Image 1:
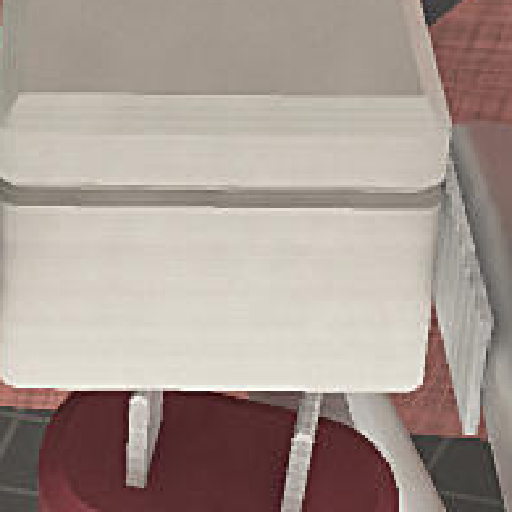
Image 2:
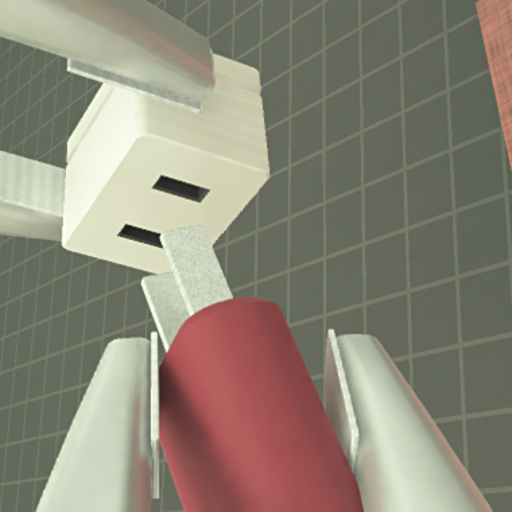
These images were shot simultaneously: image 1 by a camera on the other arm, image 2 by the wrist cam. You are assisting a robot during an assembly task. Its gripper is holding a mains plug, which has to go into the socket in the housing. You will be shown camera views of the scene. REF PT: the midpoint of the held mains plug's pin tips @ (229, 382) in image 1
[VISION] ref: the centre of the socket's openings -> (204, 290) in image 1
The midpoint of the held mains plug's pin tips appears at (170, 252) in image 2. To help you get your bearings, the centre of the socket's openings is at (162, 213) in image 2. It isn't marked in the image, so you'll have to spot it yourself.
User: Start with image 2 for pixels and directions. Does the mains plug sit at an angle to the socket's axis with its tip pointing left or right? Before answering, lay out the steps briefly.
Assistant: Tip at (170, 252)
30 mm back along its center line: (244, 442)
If it were straight, that would be at (175, 440)
The difference has a component of 70.5 px right
At about 7.65 px/mm, that's 70.5 / 7.65 = 9.2 mm
Its rear end leans asin(9.2 / 30) = 18° that way, so its tip points left
Answer: left
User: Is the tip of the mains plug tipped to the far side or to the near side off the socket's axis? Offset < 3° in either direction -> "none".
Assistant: near side
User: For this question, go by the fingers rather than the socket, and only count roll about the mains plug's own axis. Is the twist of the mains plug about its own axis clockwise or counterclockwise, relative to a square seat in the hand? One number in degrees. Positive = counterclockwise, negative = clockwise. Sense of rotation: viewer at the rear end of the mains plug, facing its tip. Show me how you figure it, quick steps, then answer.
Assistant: Across its tip, its midline runs from (150, 256) to (189, 249)
Square in the fingers, that would run from (149, 259) to (190, 246)
So it's rolled about 14° clockwise
Answer: -14
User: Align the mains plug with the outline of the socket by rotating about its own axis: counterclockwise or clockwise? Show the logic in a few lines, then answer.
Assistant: Across its tip, its midline runs from (150, 256) to (189, 249)
Matched to the socket, that would run from (152, 253) to (188, 252)
So it's rolled about 14° counterclockwise
Answer: clockwise
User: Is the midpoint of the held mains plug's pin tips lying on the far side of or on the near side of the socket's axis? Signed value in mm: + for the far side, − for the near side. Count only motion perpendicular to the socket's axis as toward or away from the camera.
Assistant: -2.0
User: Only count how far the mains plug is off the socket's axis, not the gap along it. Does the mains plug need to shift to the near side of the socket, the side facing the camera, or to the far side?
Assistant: far
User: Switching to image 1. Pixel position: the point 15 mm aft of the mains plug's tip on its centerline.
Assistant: (219, 469)
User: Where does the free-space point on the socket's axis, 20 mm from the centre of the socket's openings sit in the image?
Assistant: (195, 487)
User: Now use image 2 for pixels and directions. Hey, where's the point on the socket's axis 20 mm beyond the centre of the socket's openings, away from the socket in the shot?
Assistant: (164, 323)
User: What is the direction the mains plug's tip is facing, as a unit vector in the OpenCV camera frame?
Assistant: [-0.33, -0.81, 0.49]
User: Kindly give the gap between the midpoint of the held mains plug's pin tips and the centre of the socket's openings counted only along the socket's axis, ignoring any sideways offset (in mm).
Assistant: 9.0 mm
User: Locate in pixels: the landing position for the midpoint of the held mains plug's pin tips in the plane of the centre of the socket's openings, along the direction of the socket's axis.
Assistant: (169, 205)
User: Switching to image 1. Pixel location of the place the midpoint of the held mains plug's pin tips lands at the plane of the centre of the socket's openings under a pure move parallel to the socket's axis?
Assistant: (233, 290)
